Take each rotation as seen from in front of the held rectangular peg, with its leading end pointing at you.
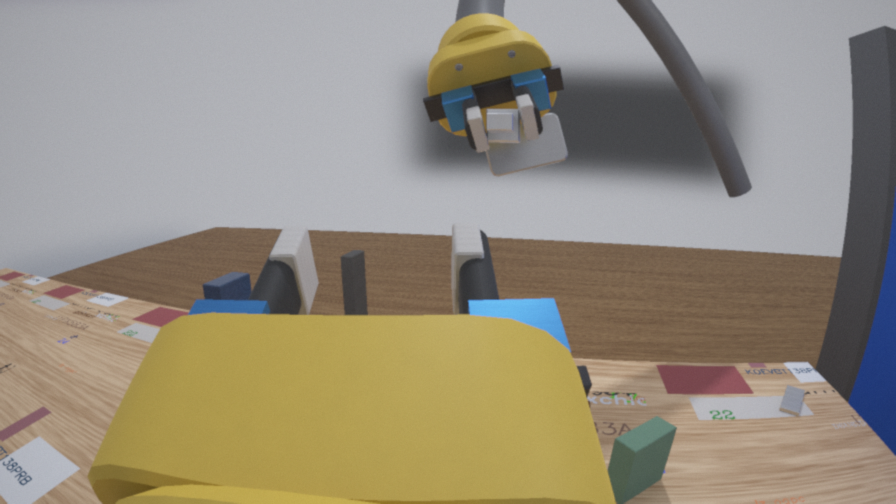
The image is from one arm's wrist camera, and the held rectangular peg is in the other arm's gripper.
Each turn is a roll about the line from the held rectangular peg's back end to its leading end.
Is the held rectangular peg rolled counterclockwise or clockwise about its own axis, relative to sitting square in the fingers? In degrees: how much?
clockwise, 15°
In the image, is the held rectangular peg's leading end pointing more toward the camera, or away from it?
toward
